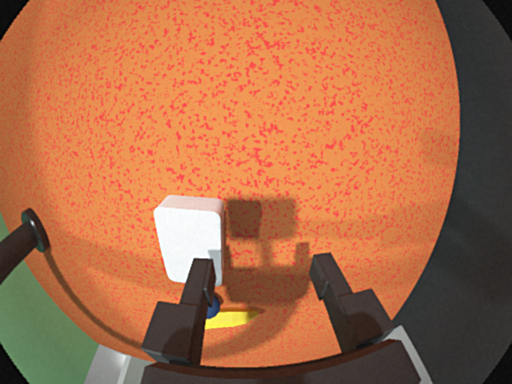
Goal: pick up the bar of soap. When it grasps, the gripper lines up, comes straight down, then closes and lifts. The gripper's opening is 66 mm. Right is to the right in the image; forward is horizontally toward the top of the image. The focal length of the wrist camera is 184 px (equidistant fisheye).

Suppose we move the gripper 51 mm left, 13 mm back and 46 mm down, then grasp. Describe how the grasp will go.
A finger hits the bar of soap on the way in.

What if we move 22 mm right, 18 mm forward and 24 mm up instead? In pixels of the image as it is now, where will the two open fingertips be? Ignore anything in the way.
[246, 276] and [359, 263]

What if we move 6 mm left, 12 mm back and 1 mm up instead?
[208, 280] and [300, 277]
